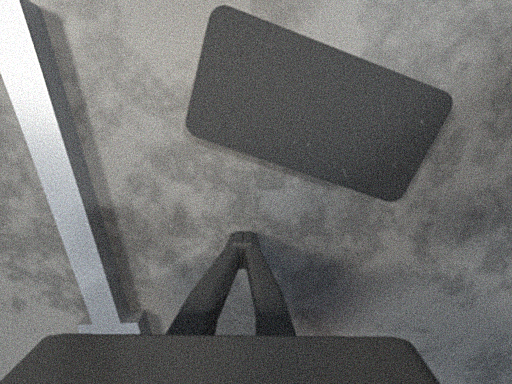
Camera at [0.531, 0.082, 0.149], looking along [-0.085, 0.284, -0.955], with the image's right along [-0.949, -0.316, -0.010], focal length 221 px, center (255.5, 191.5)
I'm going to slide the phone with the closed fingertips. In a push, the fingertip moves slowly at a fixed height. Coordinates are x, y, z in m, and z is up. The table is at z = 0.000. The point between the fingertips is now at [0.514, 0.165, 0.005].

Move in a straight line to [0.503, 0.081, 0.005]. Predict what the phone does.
It slides along with almost no turn.

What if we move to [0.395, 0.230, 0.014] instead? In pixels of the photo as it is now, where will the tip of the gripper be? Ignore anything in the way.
[356, 355]

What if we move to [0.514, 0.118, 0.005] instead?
[265, 183]

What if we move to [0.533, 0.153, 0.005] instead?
[224, 221]
